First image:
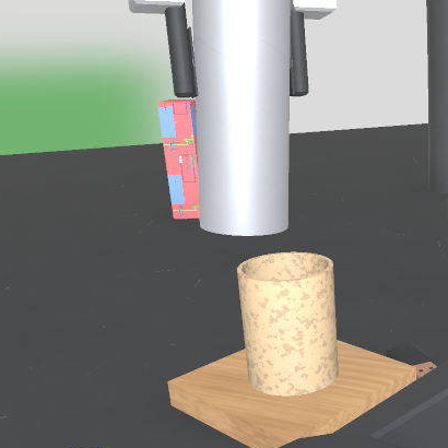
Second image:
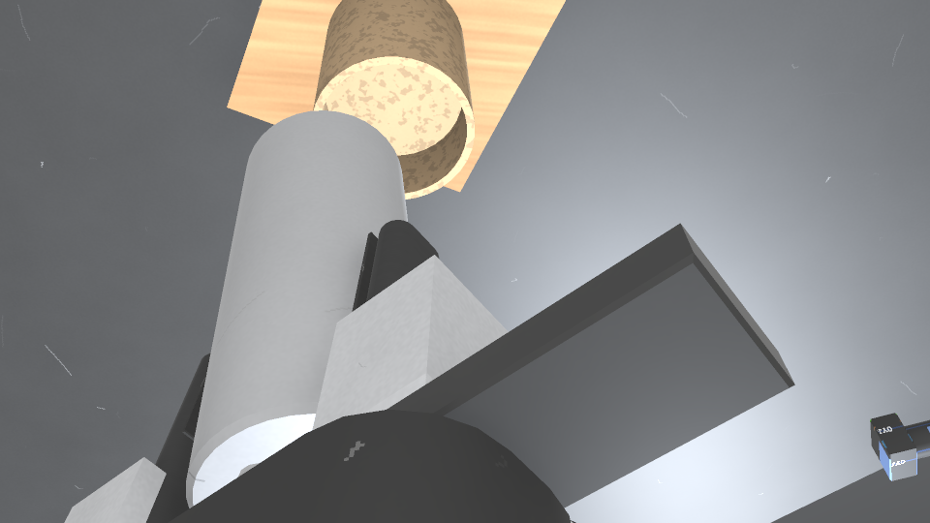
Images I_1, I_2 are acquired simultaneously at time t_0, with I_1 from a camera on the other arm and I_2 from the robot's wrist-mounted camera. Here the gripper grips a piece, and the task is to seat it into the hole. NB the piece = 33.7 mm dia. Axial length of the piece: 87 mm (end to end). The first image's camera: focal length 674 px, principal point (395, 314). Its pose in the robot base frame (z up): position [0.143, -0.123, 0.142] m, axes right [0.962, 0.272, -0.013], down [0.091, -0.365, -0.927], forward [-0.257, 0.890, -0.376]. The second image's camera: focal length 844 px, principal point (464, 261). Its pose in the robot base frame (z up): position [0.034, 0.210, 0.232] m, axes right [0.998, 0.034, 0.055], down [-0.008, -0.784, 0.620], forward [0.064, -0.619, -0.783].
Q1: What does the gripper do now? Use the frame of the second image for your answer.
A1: Swing the piece's back end 3° left and 4° farther from the camera, pivoting on its tip. Move the piece 14.3 mm right and 4.5 mm closer to the camera. Then guide it straight in.
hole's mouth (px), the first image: (285, 265)
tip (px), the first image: (244, 225)
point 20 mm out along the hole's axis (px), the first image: (281, 216)
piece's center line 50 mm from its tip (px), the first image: (242, 91)
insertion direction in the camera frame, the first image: [0.01, 0.93, 0.38]
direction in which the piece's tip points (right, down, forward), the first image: [-0.06, 0.94, 0.34]
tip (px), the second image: (325, 181)
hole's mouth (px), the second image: (393, 132)
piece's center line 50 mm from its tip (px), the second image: (320, 326)
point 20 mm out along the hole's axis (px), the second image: (392, 179)
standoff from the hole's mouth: 16.3 mm
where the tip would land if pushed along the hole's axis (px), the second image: (330, 143)
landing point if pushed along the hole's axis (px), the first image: (248, 265)
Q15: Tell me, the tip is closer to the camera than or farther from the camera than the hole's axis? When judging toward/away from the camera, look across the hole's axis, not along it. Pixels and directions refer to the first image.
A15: farther
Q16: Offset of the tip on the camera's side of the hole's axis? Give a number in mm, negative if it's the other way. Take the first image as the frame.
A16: -4.2
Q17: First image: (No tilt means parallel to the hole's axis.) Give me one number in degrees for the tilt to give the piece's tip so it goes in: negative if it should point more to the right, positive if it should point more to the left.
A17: -5°
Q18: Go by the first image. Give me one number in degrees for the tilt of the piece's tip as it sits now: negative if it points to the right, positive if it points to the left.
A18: +5°
